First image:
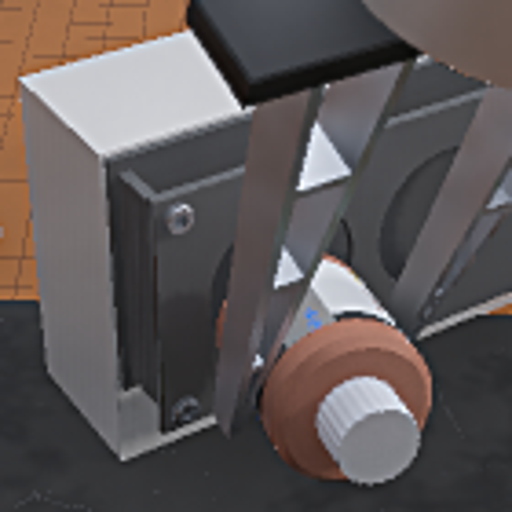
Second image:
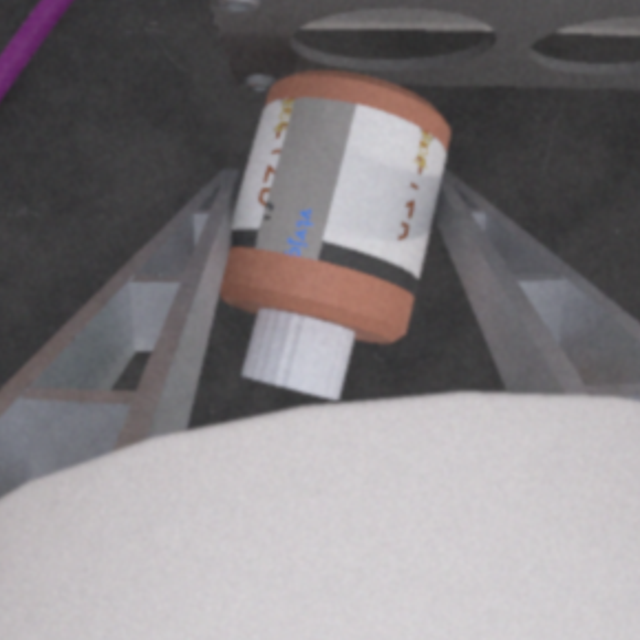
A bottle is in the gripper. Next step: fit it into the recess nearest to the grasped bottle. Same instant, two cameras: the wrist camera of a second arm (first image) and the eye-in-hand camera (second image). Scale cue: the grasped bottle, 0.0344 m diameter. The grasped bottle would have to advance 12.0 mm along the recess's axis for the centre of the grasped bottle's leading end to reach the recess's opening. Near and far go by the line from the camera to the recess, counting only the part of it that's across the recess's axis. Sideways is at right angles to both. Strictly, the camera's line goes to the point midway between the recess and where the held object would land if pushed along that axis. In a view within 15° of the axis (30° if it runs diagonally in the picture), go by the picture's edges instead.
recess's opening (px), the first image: (282, 277)
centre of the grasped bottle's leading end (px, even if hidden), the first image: (289, 317)
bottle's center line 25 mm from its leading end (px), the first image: (328, 374)
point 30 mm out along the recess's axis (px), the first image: (359, 345)
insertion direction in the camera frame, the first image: [-0.60, -0.46, 0.66]
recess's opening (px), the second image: (393, 42)
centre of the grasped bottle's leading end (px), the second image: (361, 106)
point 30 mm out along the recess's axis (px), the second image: (396, 202)
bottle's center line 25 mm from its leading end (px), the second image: (329, 234)
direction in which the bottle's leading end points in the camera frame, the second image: [0.25, -0.94, 0.25]
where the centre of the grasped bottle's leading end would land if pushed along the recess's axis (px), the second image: (360, 44)
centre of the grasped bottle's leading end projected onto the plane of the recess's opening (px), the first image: (259, 290)

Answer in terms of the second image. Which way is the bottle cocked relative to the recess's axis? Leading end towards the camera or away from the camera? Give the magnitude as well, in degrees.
8.0° away

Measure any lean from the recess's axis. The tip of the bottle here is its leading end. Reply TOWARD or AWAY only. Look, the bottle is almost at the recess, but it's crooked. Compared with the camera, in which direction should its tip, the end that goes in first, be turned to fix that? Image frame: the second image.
TOWARD

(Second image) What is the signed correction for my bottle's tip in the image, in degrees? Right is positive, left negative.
-13.6°

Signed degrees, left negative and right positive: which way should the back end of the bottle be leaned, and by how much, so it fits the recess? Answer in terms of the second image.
+13.6°

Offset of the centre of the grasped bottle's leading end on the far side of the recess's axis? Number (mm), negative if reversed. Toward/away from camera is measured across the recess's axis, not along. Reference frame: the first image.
-2.6

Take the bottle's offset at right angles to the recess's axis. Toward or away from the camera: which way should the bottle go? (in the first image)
Away from the camera

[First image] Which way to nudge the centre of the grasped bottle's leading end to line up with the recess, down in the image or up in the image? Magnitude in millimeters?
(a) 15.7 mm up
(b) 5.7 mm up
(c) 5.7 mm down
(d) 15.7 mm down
b

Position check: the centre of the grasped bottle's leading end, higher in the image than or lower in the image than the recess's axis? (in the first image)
lower
